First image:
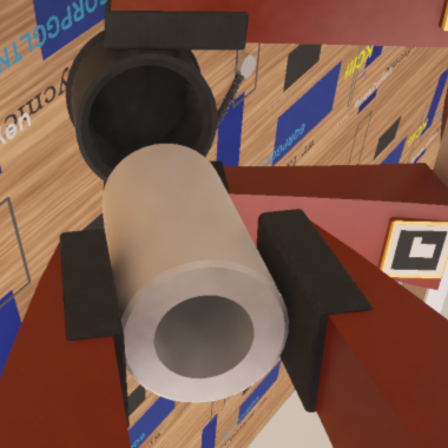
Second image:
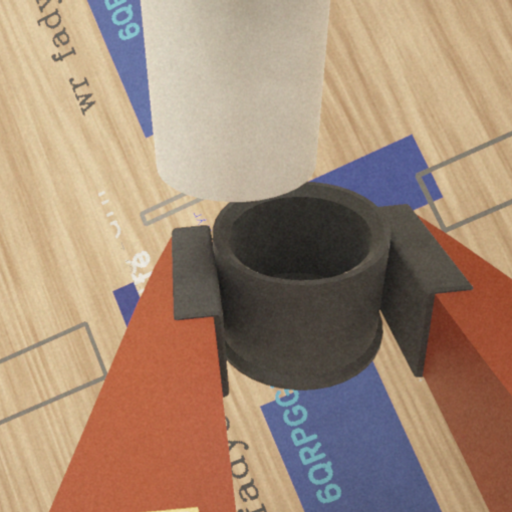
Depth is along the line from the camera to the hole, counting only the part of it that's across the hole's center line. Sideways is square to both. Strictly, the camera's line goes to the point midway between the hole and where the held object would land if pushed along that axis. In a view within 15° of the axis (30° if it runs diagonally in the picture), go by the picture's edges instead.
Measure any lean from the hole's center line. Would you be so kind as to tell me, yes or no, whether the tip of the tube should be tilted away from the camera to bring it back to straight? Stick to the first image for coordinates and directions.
No
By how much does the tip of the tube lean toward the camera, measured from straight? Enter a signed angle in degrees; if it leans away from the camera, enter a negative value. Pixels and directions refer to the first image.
-3°
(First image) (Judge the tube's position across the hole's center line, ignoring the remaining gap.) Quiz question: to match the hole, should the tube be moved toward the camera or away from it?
Toward it
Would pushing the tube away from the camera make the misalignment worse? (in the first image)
Yes
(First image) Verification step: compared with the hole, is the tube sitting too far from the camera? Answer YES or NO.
YES
